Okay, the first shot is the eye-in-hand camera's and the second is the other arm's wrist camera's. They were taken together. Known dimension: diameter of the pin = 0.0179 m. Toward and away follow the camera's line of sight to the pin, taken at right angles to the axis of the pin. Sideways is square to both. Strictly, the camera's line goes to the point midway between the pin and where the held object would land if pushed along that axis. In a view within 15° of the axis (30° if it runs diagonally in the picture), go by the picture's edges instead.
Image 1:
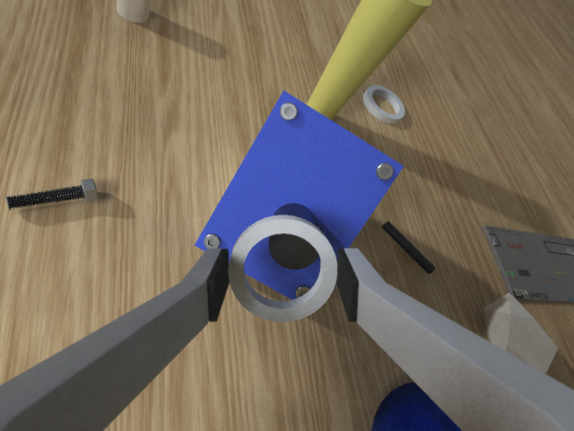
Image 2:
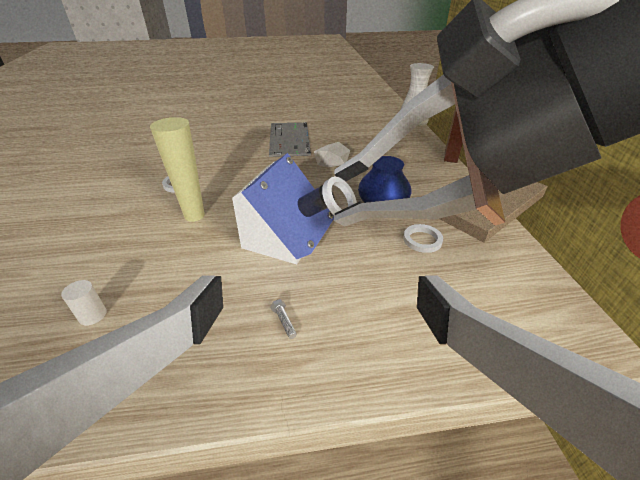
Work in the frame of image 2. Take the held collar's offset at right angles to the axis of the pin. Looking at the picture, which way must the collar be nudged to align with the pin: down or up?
Up
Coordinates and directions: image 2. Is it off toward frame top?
No
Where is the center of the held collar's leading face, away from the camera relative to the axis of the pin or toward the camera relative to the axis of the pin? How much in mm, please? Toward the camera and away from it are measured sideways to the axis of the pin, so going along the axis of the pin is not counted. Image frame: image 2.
0.7 mm away
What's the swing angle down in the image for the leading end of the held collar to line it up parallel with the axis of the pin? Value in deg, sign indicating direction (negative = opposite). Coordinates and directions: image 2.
-2
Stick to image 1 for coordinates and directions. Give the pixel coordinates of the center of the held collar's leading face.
(282, 265)
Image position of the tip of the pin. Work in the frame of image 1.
(295, 244)
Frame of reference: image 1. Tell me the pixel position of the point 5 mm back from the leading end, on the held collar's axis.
(283, 271)
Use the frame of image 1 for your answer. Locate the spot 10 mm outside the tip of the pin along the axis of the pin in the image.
(296, 255)
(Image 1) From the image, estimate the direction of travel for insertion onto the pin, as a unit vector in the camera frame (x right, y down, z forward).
[0.00, -0.23, 0.97]
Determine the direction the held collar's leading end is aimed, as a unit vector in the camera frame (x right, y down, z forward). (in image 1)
[-0.03, -0.22, 0.98]
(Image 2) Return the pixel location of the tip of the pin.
(327, 195)
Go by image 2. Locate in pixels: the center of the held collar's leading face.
(337, 199)
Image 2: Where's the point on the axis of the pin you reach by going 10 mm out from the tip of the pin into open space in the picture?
(336, 190)
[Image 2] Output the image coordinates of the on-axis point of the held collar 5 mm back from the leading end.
(342, 196)
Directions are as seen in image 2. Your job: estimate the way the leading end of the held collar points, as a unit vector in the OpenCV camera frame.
[-0.70, 0.33, 0.63]
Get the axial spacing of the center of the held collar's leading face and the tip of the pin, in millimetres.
6.6
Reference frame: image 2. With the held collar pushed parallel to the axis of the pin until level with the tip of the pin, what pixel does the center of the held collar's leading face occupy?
(331, 202)
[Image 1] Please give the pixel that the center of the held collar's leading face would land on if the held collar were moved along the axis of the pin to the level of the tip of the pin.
(282, 258)
